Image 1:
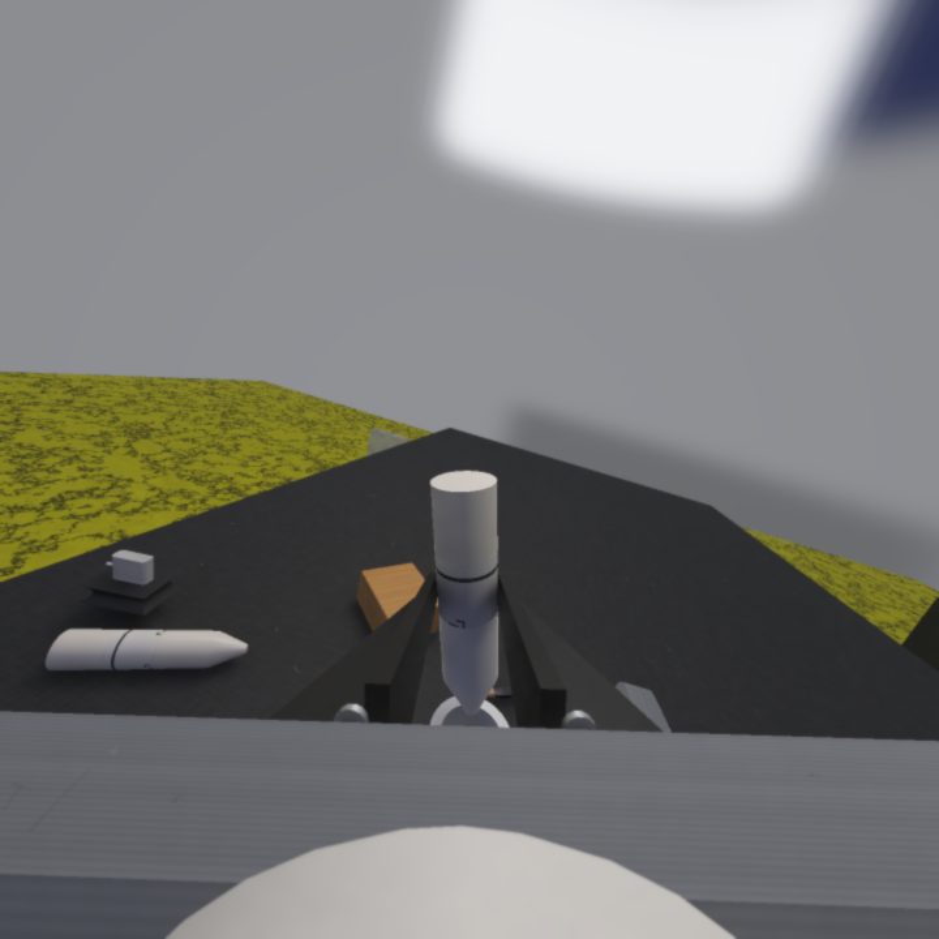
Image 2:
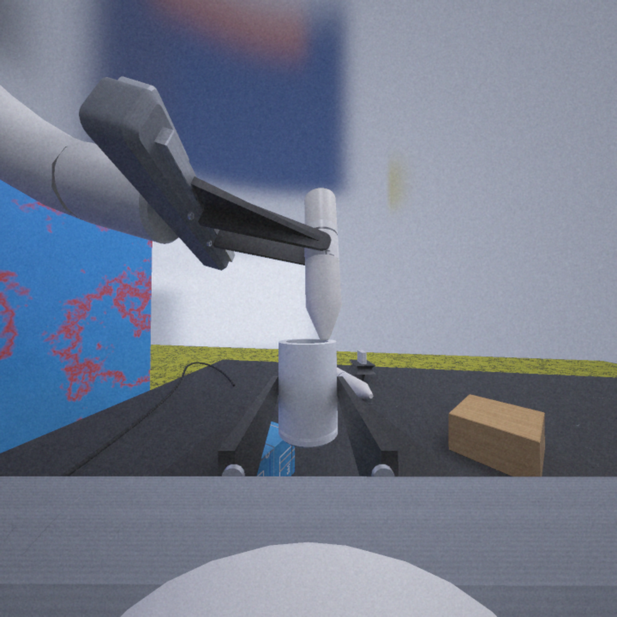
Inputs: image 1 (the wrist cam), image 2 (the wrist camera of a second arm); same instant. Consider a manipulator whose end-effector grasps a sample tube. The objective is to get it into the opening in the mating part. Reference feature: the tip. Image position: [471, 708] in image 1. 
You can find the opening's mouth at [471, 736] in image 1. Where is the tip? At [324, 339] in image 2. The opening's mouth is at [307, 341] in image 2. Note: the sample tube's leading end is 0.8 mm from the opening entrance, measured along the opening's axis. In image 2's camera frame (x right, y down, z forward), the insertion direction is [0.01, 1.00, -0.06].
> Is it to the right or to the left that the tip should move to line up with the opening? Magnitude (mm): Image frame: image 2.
11.2 mm left

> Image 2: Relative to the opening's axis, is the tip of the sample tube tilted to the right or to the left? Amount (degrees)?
0.7 degrees right

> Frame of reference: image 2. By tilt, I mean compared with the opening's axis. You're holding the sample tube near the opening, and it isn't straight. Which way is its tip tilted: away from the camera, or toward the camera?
toward

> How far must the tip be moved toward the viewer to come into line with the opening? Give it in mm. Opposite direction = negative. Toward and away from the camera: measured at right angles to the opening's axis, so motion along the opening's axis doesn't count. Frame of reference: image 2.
1.6
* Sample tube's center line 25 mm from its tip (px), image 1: [470, 665]
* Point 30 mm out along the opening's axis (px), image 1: [487, 683]
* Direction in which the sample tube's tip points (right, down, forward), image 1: [0.03, 0.96, 0.27]
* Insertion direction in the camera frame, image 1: [-0.20, 0.94, 0.28]
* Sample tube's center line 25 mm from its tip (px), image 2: [323, 302]
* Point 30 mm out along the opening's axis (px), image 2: [306, 294]
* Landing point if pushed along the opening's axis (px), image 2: [324, 340]
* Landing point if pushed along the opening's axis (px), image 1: [471, 710]

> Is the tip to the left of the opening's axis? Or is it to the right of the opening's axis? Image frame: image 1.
Left
